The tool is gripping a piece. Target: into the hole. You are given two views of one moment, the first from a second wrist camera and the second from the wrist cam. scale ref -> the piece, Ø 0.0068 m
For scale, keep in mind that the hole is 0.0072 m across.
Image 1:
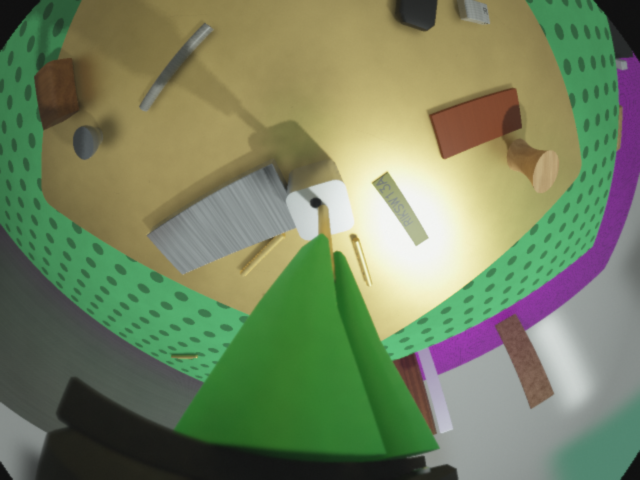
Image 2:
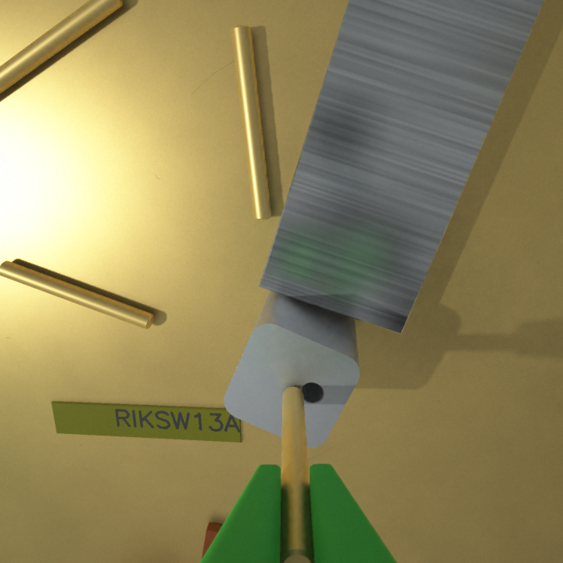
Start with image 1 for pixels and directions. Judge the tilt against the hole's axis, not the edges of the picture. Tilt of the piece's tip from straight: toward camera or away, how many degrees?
Away, 5°
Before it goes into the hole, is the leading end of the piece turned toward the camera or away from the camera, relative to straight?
away
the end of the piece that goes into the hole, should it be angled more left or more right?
left
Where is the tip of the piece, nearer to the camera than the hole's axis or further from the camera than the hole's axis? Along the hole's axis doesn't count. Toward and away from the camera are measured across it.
further
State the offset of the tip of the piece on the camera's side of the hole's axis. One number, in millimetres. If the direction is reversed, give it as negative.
-4.8
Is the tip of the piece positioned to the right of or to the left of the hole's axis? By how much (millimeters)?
3.8 mm right
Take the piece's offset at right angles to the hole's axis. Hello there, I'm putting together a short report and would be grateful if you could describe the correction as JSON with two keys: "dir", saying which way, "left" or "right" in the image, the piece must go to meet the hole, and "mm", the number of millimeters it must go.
{"dir": "left", "mm": 3.8}
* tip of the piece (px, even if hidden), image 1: [323, 209]
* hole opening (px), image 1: [315, 203]
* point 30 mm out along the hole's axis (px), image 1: [319, 231]
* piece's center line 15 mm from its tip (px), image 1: [323, 220]
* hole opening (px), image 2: [311, 393]
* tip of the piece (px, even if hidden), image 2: [293, 395]
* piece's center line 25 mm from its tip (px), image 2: [294, 441]
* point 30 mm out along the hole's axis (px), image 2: [306, 451]
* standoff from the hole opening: 0.4 mm
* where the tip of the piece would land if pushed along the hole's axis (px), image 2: [293, 394]
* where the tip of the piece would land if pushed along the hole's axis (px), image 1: [323, 209]
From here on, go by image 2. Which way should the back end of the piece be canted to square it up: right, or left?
It should be canted left.
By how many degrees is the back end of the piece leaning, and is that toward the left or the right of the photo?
6°, toward the right.
